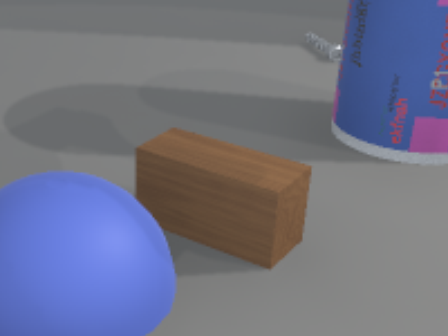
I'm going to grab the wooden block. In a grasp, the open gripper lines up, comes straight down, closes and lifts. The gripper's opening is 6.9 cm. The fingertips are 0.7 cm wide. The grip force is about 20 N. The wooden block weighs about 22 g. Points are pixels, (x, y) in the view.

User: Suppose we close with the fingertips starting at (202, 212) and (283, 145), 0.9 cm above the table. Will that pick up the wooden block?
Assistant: No
